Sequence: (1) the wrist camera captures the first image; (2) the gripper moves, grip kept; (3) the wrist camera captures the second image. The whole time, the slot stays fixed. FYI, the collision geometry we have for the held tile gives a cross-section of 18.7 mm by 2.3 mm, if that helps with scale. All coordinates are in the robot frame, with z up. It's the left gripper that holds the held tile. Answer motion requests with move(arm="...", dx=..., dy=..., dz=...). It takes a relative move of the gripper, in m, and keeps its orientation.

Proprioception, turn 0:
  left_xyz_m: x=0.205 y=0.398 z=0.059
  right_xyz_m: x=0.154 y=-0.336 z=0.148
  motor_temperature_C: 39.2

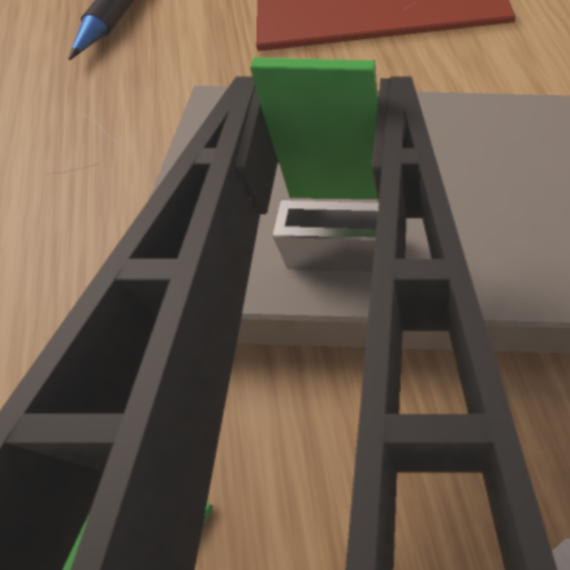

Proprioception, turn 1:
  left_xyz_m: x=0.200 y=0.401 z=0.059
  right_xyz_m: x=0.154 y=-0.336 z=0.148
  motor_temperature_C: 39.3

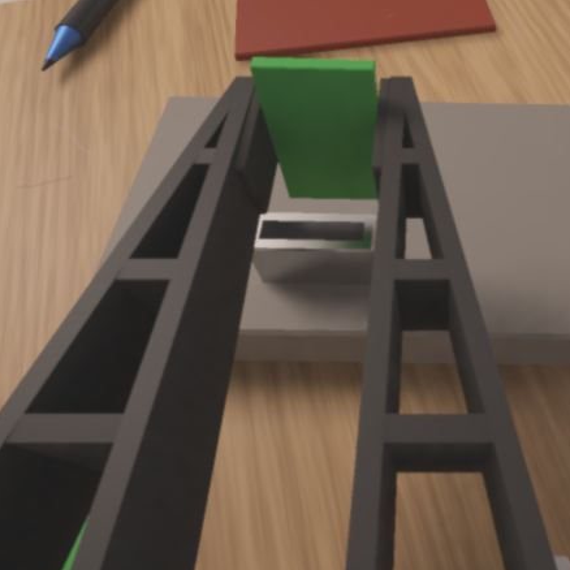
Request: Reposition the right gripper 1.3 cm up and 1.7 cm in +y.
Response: move(arm="right", dx=0.000, dy=0.017, dz=0.013)
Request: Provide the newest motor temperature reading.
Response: 39.3 C
